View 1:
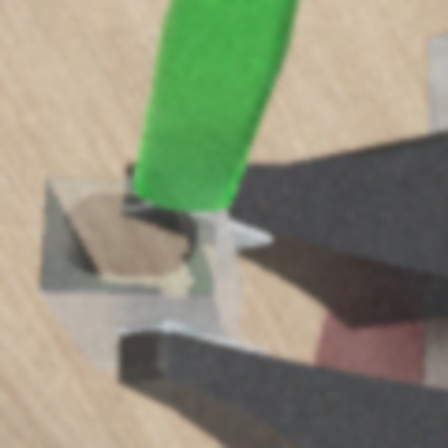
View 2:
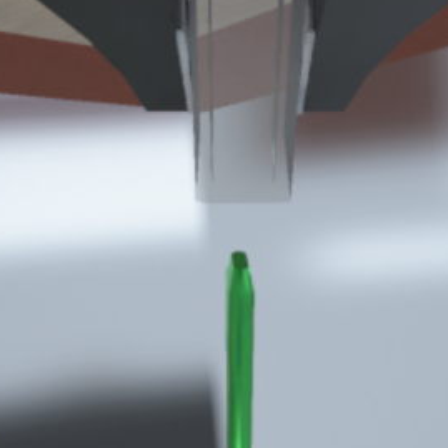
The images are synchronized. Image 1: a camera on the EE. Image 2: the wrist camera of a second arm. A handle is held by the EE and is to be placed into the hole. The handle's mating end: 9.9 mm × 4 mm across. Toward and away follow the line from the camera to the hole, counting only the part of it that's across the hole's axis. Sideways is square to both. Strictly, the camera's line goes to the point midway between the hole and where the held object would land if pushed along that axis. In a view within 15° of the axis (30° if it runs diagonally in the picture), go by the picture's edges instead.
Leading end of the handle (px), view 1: (180, 199)
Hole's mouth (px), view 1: (128, 234)
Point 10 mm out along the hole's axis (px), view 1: (116, 206)
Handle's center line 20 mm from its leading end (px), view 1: (198, 134)
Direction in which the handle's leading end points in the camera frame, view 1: [-0.17, 0.14, 0.98]
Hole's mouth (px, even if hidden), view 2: (242, 166)
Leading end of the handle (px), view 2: (239, 260)
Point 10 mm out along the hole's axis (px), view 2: (241, 221)
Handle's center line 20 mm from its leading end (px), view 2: (239, 364)
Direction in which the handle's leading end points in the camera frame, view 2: [0.01, -0.82, -0.57]
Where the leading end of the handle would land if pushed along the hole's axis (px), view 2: (241, 192)
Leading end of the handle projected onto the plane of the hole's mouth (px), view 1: (191, 234)
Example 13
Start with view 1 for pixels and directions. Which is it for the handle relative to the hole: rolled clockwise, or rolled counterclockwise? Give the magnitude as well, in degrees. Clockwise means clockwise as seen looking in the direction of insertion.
5° clockwise
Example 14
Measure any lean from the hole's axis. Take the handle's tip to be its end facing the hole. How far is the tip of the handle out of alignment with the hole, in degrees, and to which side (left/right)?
9 degrees, left
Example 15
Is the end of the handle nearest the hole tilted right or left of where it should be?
left
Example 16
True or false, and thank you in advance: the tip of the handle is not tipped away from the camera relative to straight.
False
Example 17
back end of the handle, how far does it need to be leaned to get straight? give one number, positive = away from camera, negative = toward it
+5°
